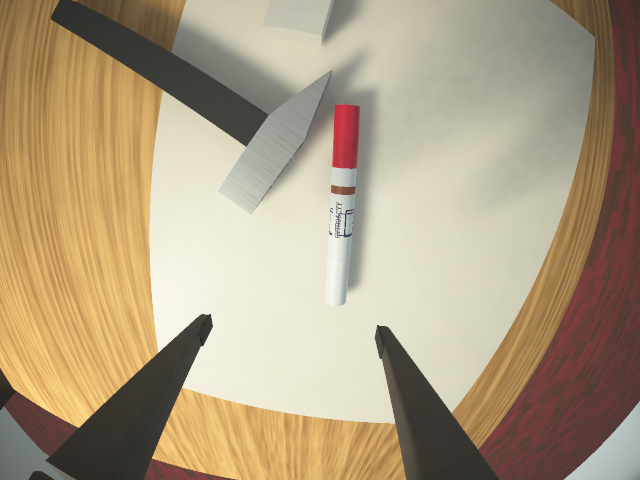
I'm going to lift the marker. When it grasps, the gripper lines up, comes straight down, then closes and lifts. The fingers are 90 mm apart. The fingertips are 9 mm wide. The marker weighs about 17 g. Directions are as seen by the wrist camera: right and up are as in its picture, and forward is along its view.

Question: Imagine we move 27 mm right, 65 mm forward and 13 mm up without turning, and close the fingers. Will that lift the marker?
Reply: Yes
